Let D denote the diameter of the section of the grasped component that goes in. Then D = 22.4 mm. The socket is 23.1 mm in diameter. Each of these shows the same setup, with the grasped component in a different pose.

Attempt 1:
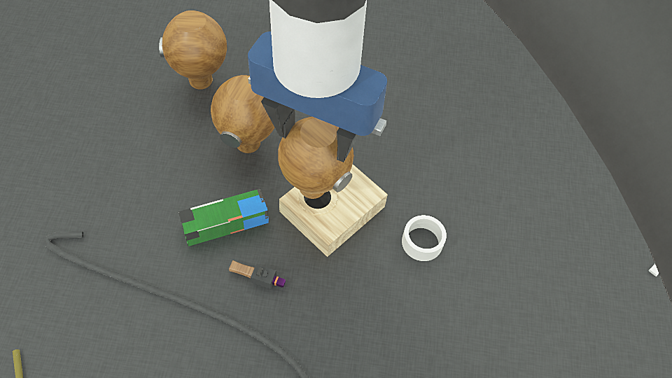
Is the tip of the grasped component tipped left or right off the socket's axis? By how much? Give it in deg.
2 degrees left
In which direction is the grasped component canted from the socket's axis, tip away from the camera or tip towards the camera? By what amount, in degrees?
1 degree away
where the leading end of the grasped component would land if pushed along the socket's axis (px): (311, 194)
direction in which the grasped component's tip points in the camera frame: [-0.09, 0.50, 0.86]

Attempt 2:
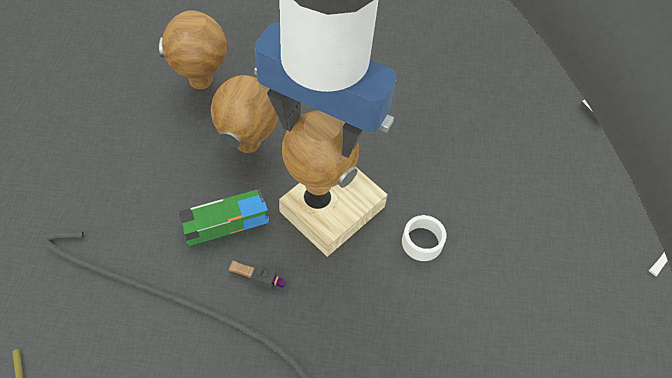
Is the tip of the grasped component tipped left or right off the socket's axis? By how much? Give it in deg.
0 degrees
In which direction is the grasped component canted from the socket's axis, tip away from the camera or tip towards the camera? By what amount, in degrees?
0 degrees
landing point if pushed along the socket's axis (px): (317, 196)
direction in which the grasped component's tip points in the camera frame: [-0.06, 0.52, 0.86]

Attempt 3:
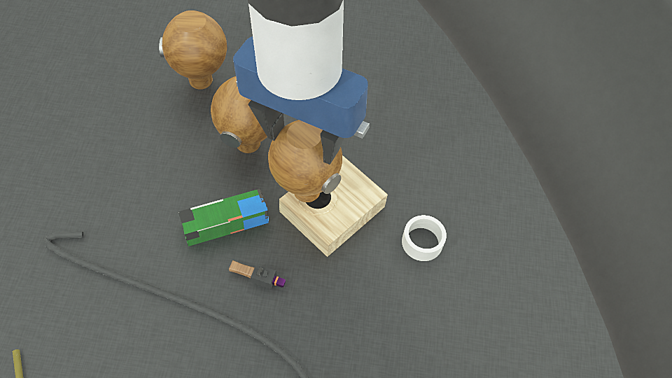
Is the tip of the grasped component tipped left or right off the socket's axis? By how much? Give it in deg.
3 degrees right
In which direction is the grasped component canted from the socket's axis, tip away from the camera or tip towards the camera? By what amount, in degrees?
1 degree towards
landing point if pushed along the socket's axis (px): (306, 192)
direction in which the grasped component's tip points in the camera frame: [-0.01, 0.54, 0.84]

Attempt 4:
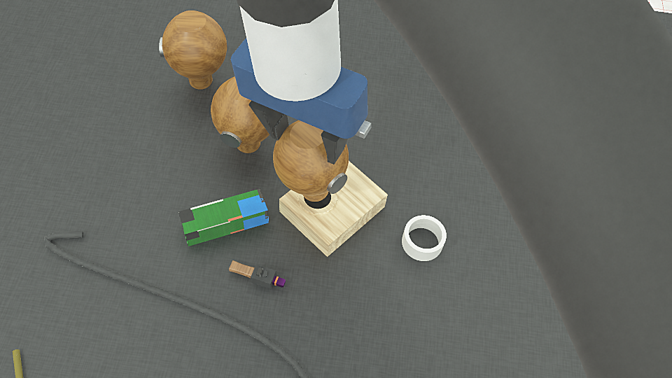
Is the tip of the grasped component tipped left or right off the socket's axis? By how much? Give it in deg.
6 degrees right
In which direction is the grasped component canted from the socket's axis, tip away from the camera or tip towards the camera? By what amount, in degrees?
0 degrees
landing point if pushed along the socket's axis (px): (314, 197)
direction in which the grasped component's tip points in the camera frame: [0.04, 0.52, 0.85]

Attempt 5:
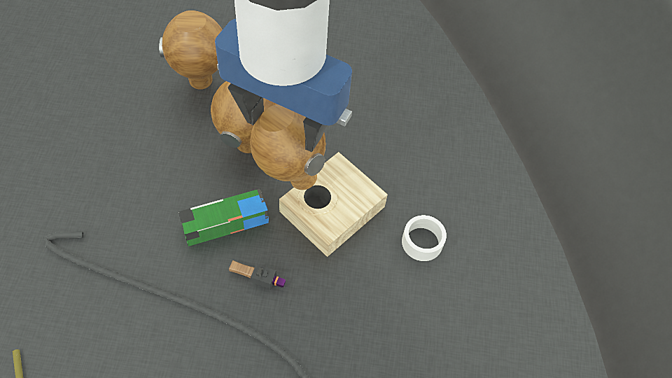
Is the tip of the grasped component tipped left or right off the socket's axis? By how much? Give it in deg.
16 degrees right
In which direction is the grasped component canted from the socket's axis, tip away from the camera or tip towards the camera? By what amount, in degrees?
4 degrees towards
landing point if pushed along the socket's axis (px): (304, 188)
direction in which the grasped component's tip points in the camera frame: [0.22, 0.56, 0.80]

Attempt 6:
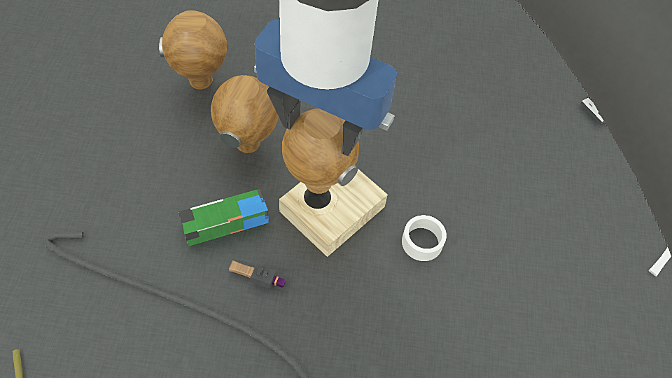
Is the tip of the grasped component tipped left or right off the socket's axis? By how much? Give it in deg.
0 degrees
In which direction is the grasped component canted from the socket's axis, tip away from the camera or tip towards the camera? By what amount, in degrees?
0 degrees
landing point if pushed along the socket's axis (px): (317, 196)
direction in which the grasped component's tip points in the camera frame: [-0.05, 0.51, 0.86]

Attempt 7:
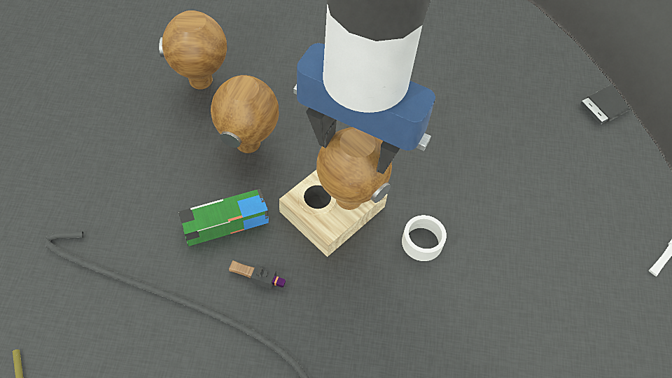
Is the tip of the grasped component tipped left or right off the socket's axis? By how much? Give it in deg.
0 degrees
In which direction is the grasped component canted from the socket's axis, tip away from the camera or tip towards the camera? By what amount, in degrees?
1 degree towards
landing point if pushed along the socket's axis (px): (348, 202)
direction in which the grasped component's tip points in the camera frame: [-0.06, 0.53, 0.85]
